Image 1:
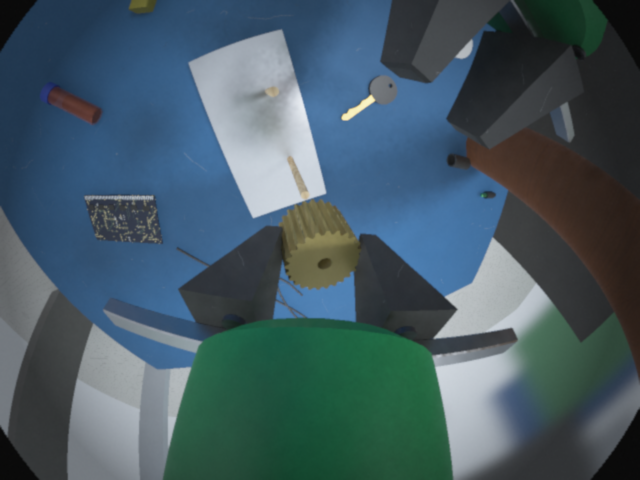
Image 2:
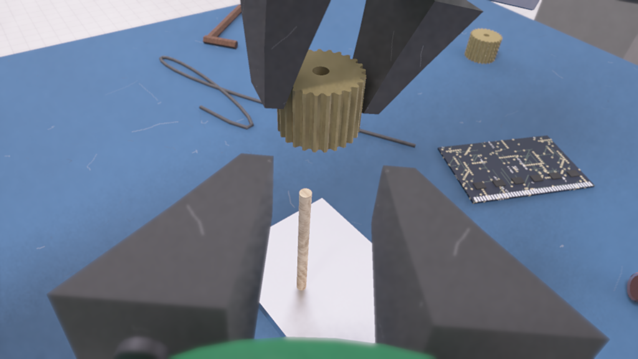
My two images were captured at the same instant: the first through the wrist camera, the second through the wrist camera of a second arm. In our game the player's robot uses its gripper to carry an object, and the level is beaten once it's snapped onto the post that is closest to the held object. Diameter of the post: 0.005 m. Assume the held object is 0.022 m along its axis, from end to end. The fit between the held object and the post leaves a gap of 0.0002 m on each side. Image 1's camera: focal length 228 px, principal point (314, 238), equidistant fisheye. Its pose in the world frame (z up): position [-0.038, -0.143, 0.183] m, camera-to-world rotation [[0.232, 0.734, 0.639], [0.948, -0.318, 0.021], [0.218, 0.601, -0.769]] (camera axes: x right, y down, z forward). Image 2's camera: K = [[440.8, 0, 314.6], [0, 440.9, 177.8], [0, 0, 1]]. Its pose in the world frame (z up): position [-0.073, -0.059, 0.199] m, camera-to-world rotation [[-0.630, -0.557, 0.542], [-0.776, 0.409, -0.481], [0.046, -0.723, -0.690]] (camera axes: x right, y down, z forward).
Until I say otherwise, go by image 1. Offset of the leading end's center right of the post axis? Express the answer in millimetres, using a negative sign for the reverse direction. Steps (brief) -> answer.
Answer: Leading end at (311, 228), post at (305, 195)
Gap along the axis ≈ 32.5 mm
Pushed straight on, it lands at (298, 194)
Its miss has a component of 5.8 px left
Scale that way ≈ 1.85 px/mm
Offset = 5.8 / 1.85 = 3.1 mm
=> -3.1

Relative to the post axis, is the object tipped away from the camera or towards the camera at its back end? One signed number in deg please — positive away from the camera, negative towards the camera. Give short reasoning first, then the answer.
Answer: Leading end at (311, 228)
20 mm back along its center line: (323, 260)
If it were straight, that would be at (322, 260)
The difference has a component of 0.4 px away from the camera
At about 1.96 px/mm, that's 0.4 / 1.96 = 0.2 mm
Its back end leans asin(0.2 / 20) = 1° that way, so its leading end points towards the camera
=> 1

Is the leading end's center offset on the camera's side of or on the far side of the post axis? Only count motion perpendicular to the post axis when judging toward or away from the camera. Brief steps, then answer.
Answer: Image 1: leading end at (311, 228), post at (305, 195)
Image 2: leading end at (318, 126), post at (305, 192)
Let g be the gap along the axis, d the offset away from image 1's camera, and s the offset to the right in image 1
s ≈ -3.1 mm
In image 1 it looks 14.0 mm out along the axis: 0.48 g + 0.88 d + 0.02 s = 14.0
In image 2 it looks 23.4 mm out along the axis: 0.7 g + 0.52 d - 0.49 s = 23.4
Solving: g = 32.6 mm, d = -1.8 mm
=> camera's side

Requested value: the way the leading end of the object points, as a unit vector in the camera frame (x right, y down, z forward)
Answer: [-0.23, -0.60, 0.76]

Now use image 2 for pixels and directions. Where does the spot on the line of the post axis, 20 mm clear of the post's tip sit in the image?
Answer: (307, 154)

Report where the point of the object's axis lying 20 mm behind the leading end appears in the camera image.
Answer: (320, 75)

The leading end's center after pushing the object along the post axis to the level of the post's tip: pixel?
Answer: (314, 191)
